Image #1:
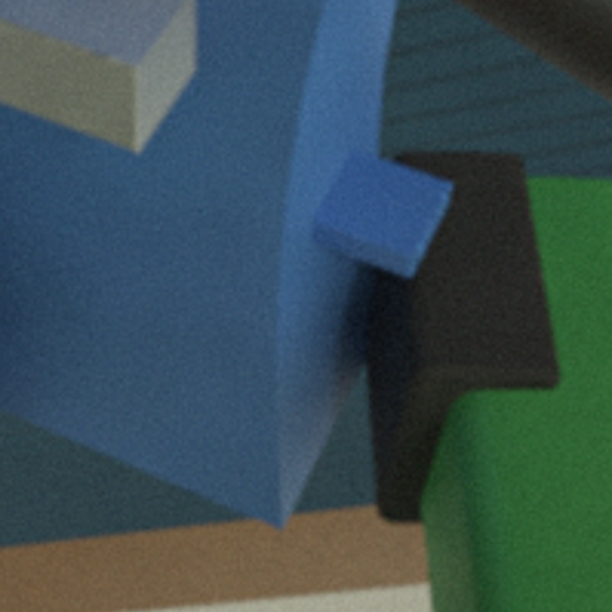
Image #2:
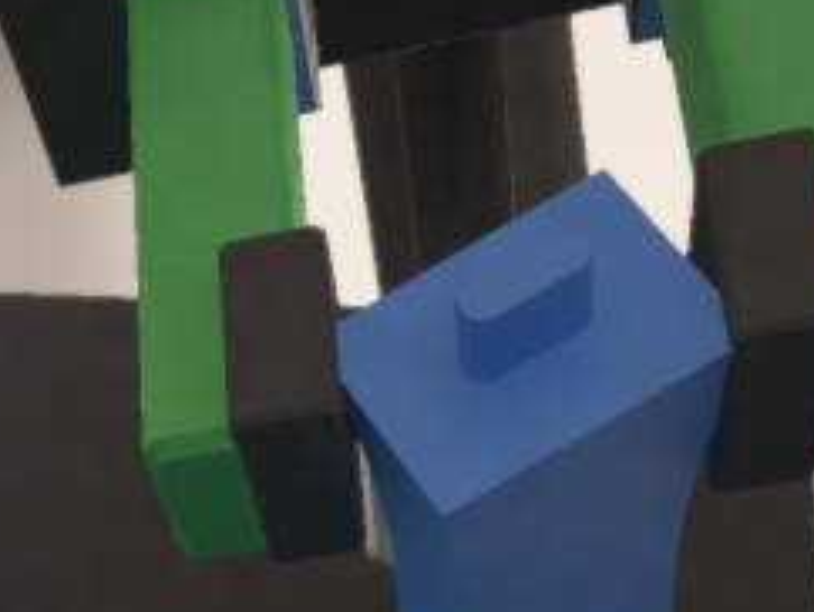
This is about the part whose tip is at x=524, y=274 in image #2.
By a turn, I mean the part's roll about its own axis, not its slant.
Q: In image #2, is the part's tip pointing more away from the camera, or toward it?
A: Toward
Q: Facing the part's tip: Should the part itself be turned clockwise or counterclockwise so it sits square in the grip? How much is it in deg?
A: Clockwise, 25°
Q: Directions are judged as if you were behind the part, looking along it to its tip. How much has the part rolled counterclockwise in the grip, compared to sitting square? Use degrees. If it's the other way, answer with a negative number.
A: -25
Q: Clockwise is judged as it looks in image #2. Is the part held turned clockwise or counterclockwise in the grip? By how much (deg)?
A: Counterclockwise, 25°
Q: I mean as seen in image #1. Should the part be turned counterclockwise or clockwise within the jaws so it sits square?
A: Counterclockwise
